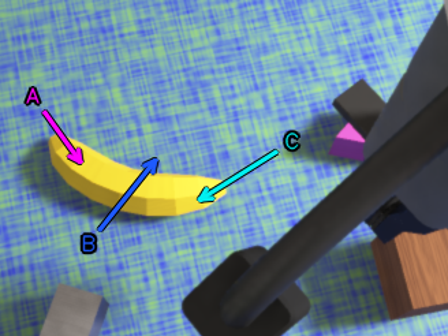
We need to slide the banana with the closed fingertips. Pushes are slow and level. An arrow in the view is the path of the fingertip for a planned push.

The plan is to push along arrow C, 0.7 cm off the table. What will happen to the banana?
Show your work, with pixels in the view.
The push goes from (276, 152) to (200, 199).
In the view, it goes mostly left.
The center of mass is at (128, 182).
The push's line passes below the center of mass.
Pushing left, below the center of mass, turns it clockwise.
Answer: It slides, and turns clockwise by about 15° (seen from above).
